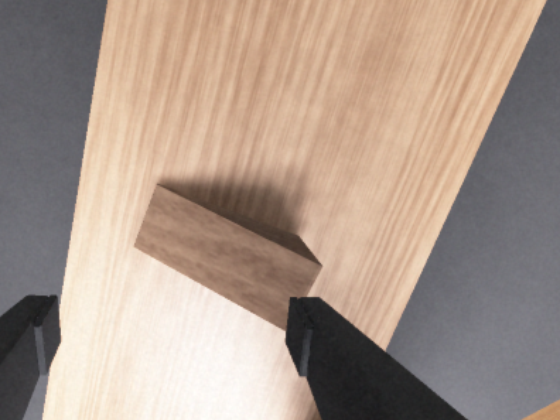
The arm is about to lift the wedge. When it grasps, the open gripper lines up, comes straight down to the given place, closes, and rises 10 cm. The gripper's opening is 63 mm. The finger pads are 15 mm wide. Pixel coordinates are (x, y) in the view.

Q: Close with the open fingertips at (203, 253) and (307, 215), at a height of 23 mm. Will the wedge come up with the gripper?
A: No
